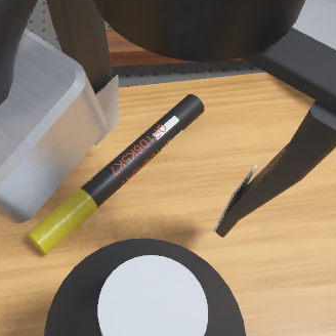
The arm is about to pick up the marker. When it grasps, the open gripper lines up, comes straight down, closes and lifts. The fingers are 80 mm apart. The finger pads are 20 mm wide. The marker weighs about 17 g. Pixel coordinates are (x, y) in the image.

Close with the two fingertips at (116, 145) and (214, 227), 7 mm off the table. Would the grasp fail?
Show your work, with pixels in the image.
Way in: clear.
The fingers overlap it by 9 mm from their tips.
Width at the pads: 15 mm
Once gripped, the pads press on it head-on.
Weight: about 17 g
Center of mass: (122, 168), 9 mm horizontally from the middle of where it's gripped
The pads can hold that.
Answer: No.
